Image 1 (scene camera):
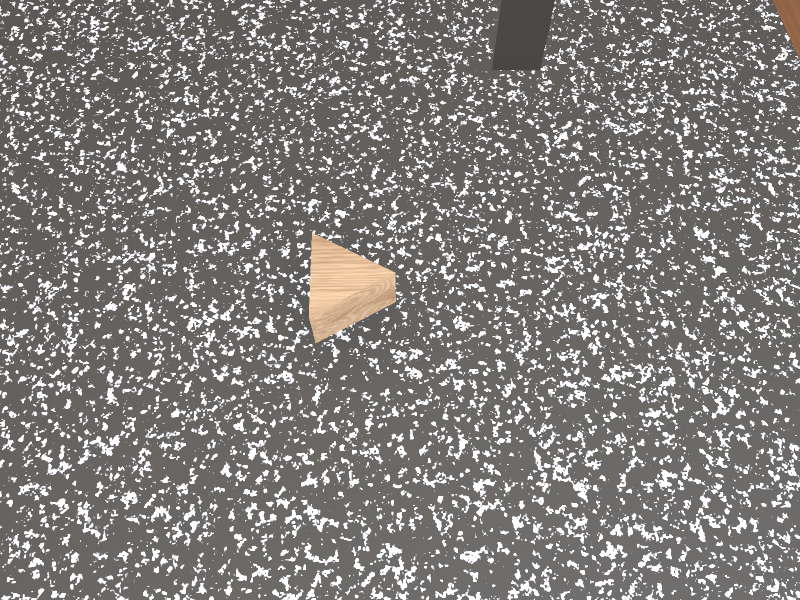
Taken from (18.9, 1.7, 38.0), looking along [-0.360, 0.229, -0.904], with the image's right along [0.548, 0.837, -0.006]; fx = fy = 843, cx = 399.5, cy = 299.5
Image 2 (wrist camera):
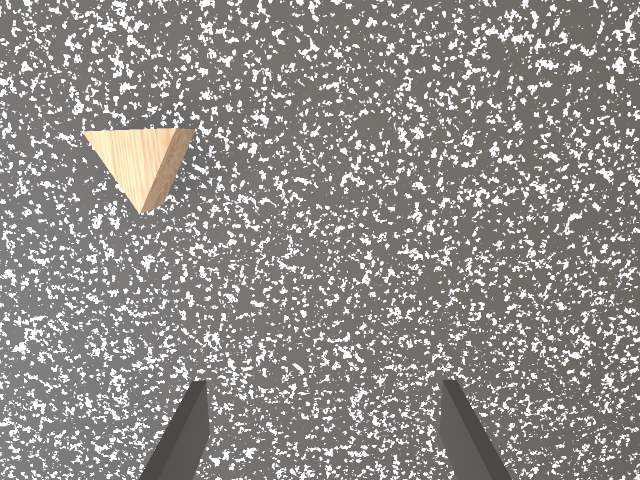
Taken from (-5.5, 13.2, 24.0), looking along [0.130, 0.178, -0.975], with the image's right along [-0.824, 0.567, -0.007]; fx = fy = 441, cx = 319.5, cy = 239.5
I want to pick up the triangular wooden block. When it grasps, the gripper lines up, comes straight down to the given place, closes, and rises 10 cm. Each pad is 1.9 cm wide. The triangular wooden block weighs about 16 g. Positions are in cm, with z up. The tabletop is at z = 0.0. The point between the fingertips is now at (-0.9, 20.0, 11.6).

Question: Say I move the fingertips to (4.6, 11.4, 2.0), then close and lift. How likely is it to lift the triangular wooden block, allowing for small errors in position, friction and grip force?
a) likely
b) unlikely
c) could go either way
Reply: c
